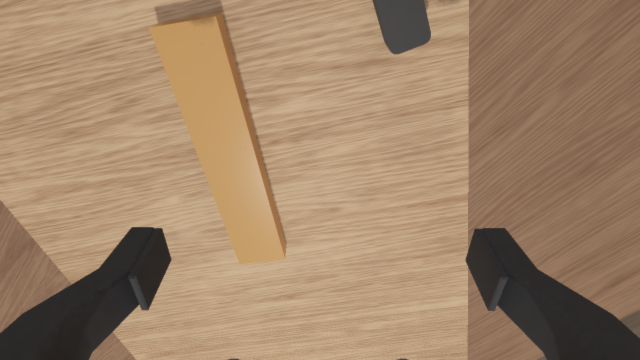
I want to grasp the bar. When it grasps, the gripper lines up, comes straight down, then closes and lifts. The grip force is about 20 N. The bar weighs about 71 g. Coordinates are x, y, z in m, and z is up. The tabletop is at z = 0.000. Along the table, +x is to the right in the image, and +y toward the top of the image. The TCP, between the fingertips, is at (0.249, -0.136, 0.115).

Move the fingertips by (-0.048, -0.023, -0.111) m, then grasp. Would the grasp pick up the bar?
Yes

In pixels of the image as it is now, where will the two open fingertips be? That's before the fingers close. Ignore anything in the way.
(160, 151) and (329, 151)

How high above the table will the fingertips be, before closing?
0.004 m

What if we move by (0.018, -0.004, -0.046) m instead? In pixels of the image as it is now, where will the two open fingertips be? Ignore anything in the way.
(241, 181) and (472, 182)

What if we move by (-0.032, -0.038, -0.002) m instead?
(112, 307) and (371, 307)

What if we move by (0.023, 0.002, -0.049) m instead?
(252, 167) and (484, 168)
